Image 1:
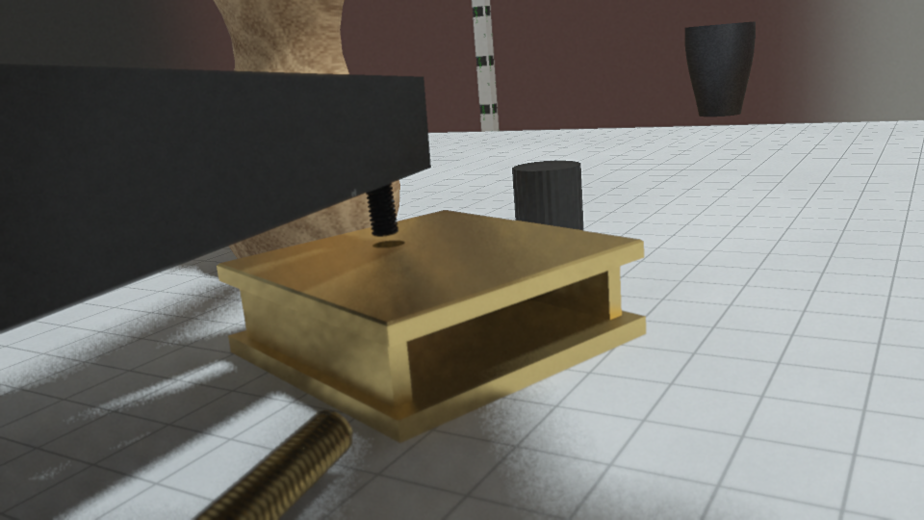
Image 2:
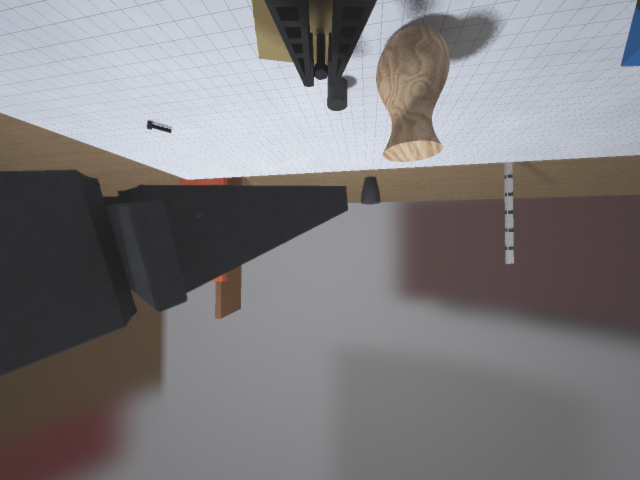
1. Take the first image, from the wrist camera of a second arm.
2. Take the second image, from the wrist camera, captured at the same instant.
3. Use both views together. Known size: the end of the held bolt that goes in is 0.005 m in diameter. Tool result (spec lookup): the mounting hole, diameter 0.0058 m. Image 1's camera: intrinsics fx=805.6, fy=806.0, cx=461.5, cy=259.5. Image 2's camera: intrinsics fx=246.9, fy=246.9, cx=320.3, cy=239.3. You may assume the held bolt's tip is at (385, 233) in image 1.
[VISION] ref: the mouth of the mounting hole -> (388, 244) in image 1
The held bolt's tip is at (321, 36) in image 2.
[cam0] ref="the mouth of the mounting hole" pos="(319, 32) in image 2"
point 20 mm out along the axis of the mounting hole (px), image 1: (376, 131)
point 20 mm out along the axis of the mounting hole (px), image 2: (319, 67)
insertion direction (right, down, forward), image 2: [0.00, -1.00, 0.02]
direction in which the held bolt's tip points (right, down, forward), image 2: [0.01, -1.00, 0.07]
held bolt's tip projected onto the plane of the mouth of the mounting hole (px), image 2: (321, 32)
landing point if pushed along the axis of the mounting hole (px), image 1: (386, 243)
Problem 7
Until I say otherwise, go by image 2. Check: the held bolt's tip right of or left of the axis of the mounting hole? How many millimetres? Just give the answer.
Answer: 0.7 mm right
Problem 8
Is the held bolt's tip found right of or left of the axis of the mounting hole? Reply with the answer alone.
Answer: right
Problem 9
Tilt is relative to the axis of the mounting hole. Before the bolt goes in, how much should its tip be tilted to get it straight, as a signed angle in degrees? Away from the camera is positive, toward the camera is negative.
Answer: -3°
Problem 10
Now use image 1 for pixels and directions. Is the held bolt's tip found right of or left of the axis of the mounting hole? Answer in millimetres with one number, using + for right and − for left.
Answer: -0.4
